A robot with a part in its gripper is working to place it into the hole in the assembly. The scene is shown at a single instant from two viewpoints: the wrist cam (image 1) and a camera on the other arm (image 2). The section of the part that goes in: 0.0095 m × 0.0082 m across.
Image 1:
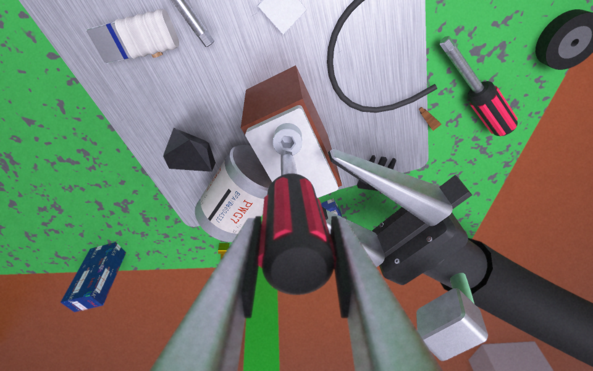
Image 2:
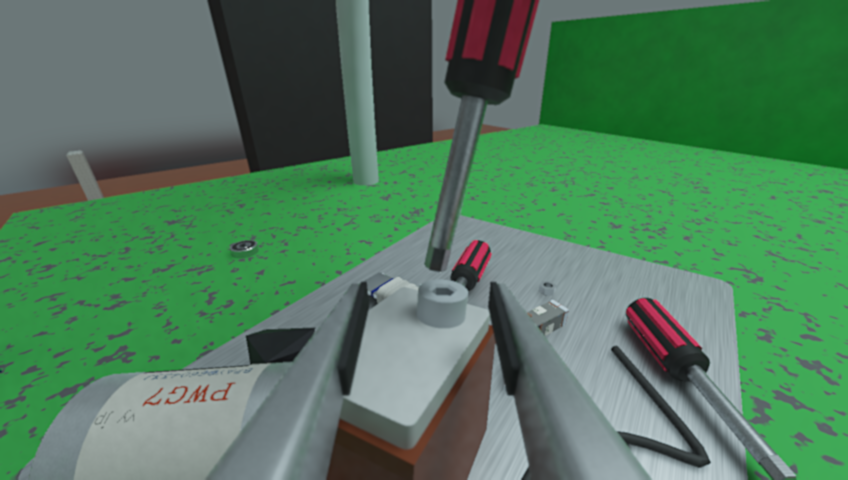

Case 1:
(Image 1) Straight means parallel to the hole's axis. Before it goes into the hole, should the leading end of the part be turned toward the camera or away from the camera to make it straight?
toward
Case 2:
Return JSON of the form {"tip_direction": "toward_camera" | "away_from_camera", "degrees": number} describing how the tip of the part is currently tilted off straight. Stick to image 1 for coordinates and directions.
{"tip_direction": "away_from_camera", "degrees": 9}
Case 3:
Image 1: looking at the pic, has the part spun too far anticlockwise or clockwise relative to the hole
clockwise
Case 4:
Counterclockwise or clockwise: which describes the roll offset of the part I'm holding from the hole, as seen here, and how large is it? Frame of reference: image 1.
Clockwise, 7°.
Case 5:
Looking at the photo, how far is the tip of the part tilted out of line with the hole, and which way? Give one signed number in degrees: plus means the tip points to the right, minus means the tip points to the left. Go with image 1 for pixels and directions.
-3°
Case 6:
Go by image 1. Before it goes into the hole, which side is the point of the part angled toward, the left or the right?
It's angled toward the left.
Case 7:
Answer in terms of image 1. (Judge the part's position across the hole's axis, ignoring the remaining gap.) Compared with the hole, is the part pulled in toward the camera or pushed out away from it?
Pushed out
